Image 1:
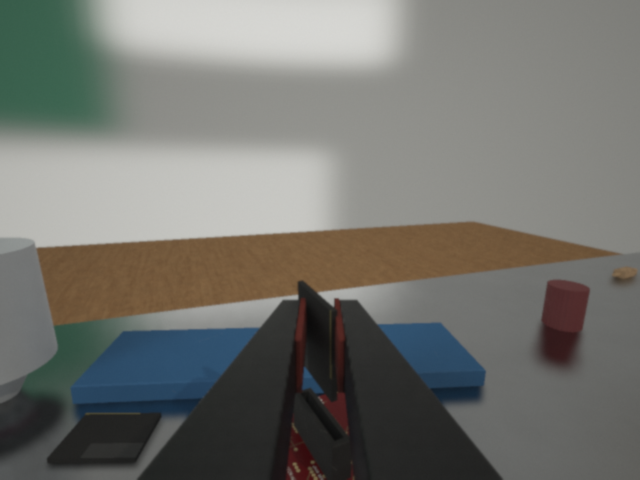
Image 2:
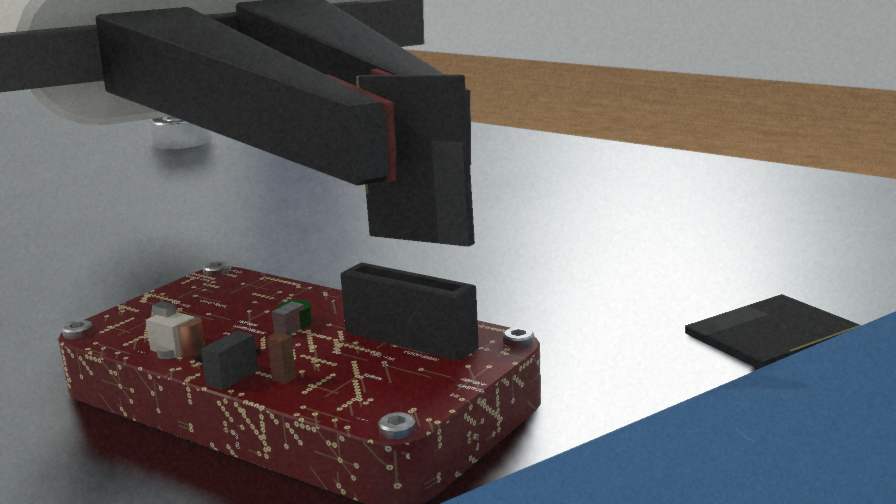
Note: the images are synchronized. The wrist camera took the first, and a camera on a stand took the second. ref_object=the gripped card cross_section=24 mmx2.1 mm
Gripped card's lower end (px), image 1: (317, 379)
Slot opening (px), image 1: (320, 413)
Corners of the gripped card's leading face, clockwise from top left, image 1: (300, 361), (305, 359), (337, 400), (331, 403)
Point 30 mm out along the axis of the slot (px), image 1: (321, 330)
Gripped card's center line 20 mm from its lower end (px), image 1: (316, 327)
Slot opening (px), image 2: (406, 278)
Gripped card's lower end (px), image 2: (420, 240)
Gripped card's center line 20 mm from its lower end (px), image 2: (413, 138)
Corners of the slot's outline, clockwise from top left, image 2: (352, 270), (362, 265), (463, 285), (453, 291)
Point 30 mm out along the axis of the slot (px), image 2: (396, 132)
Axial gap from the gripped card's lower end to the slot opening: 9 mm
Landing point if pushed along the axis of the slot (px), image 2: (423, 284)
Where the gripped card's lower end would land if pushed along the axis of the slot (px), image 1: (316, 403)
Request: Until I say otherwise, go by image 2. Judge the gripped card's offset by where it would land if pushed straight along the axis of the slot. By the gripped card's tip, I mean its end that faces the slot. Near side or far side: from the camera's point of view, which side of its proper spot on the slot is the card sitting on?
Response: Near side
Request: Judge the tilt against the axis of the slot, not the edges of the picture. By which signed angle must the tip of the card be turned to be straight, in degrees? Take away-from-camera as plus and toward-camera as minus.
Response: +5°
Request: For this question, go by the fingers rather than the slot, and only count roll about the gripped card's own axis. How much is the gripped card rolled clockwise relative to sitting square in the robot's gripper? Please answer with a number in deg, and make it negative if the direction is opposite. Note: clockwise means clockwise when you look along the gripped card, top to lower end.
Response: -27
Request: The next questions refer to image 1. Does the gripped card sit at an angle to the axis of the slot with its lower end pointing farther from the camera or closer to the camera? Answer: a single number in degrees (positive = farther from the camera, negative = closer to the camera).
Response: 5
